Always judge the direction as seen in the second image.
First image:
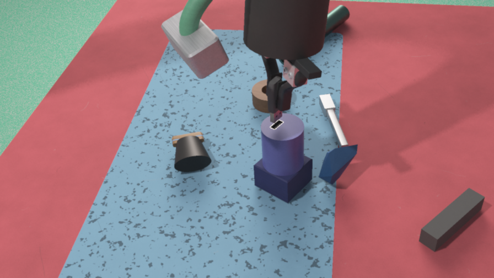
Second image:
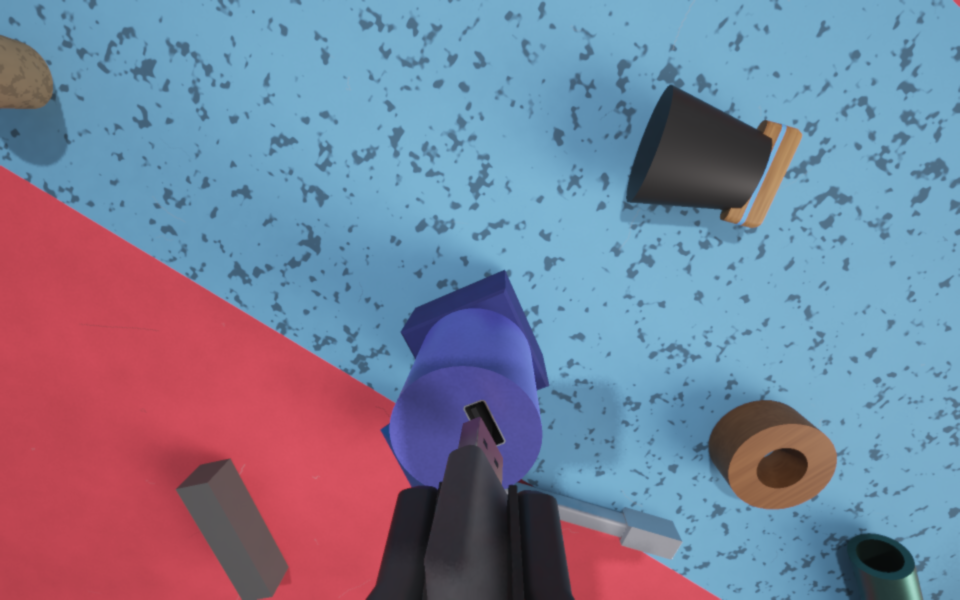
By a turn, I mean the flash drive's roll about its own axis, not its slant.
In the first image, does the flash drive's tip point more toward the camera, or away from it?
Away
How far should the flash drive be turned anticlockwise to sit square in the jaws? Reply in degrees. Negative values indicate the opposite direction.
-28.3
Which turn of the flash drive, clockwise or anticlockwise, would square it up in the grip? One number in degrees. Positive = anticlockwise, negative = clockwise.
-28.3
